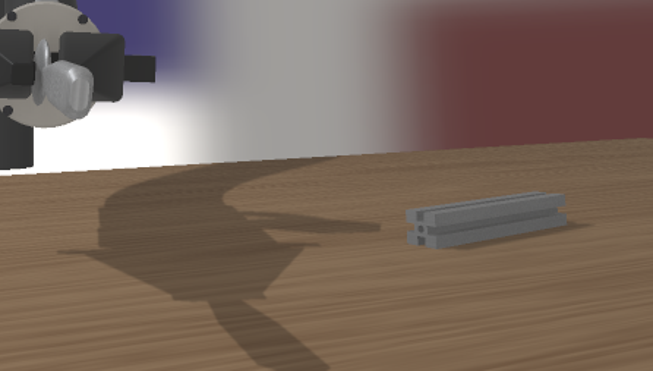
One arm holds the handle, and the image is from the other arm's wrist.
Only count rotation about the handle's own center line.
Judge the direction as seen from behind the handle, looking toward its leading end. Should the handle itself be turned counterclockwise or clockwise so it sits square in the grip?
Clockwise
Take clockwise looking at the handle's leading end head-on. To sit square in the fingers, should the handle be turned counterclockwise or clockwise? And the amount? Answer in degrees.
Counterclockwise, 4 degrees
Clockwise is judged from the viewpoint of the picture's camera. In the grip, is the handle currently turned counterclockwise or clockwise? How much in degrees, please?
Clockwise, 4 degrees
